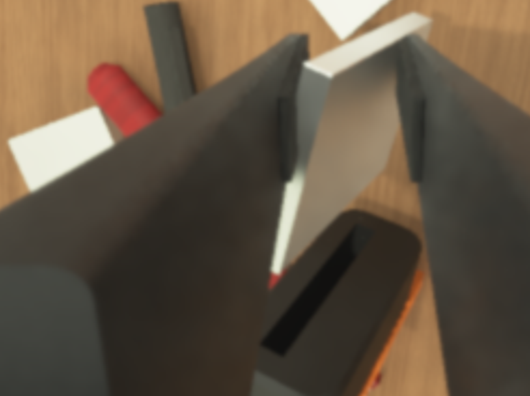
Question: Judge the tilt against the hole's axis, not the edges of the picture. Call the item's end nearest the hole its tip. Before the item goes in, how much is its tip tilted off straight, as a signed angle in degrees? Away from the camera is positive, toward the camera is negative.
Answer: +2.6°

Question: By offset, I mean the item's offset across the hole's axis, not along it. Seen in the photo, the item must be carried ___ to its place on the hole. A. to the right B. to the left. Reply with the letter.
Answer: A

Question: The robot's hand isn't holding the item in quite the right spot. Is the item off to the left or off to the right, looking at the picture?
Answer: It's off to the left.

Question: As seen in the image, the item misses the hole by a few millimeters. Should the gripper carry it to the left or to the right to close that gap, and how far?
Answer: To the right, 3 mm

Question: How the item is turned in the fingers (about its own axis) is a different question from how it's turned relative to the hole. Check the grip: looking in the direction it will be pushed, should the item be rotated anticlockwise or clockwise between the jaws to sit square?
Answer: It should be rotated anticlockwise between the jaws.

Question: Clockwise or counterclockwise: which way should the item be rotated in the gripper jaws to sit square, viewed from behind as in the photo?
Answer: Counterclockwise

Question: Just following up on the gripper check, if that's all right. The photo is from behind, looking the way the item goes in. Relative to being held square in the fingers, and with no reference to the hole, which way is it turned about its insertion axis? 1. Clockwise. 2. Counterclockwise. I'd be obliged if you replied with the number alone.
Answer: 1

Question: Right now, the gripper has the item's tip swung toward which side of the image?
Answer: Left

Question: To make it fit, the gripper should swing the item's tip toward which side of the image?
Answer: Right

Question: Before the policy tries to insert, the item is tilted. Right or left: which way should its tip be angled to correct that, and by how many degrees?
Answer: Right, 3.6 degrees

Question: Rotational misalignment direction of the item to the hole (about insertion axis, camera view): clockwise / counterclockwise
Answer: clockwise

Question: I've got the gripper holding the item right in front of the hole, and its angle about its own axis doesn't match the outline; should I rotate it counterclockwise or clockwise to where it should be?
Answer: Rotate it 2.8° counterclockwise.

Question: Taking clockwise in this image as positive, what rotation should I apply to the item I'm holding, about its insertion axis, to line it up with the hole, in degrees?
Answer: -2.8°
